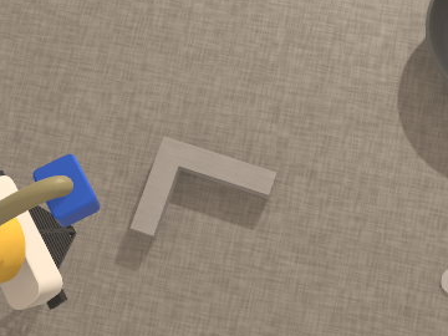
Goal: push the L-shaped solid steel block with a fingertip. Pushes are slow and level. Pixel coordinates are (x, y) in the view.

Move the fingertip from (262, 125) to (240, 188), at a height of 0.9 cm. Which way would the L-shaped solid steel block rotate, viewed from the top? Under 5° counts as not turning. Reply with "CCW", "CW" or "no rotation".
CW
